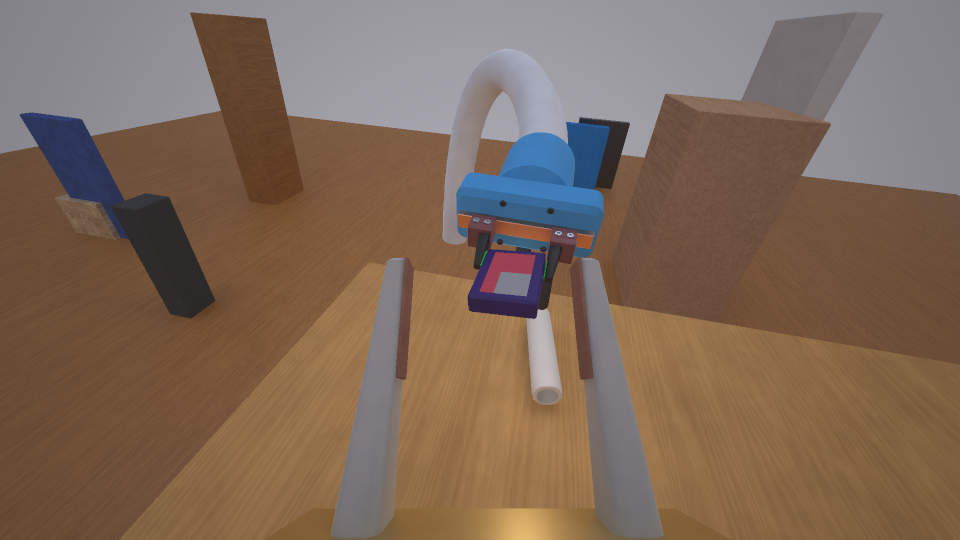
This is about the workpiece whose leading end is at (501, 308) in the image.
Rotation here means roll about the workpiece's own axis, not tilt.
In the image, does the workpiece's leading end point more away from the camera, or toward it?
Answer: Toward

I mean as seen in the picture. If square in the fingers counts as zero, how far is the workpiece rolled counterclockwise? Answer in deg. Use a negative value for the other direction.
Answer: 7
